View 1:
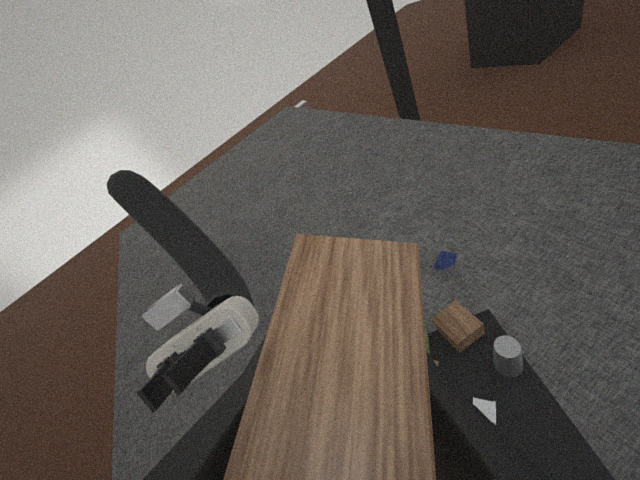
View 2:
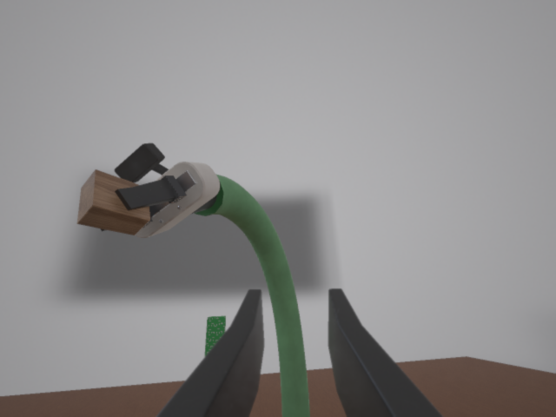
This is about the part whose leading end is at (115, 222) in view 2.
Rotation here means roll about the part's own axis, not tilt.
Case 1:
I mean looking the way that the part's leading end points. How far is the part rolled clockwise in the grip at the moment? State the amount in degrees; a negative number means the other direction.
8
